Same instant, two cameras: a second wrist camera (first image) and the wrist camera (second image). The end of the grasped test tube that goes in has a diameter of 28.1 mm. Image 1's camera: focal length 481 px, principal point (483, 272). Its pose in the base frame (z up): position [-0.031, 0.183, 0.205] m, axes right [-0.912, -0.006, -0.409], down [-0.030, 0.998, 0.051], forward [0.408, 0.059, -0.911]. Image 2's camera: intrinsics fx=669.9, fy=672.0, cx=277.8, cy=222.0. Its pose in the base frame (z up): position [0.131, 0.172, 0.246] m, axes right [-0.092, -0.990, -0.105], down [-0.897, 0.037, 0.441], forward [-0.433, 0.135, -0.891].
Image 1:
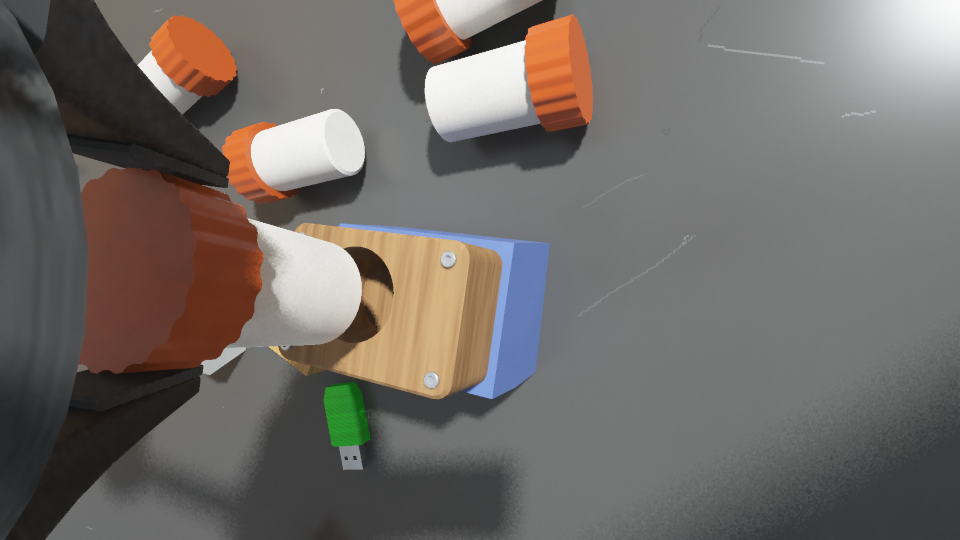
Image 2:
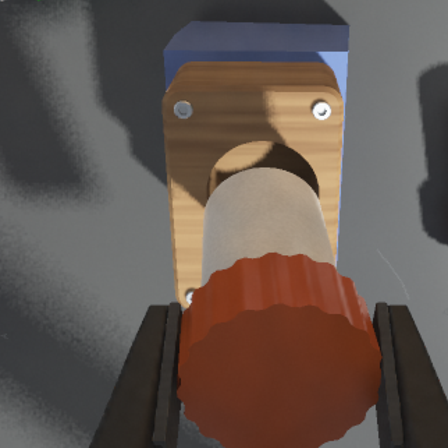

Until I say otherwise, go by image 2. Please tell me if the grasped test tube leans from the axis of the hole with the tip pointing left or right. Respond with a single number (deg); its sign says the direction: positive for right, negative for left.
-5

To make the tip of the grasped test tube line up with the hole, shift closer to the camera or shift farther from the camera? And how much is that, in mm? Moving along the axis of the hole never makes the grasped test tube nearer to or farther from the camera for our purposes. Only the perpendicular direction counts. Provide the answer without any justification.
farther, 0.2 mm

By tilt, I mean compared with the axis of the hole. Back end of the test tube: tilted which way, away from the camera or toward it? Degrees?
Away from the camera, 5°

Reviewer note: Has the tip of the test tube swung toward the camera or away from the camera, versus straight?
The tip has swung 5° toward the camera.
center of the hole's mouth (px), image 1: (352, 294)
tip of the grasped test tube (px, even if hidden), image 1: (318, 292)
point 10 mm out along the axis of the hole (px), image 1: (329, 293)
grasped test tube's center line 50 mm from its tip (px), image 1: (139, 270)
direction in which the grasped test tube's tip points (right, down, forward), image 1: [0.30, 0.12, 0.95]
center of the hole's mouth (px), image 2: (262, 194)
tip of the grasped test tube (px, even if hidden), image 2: (262, 218)
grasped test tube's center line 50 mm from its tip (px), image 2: (279, 367)
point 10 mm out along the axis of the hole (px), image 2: (262, 211)
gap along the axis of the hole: 14.3 mm
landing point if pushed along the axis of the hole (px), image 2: (263, 194)
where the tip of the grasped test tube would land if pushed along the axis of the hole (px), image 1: (352, 293)
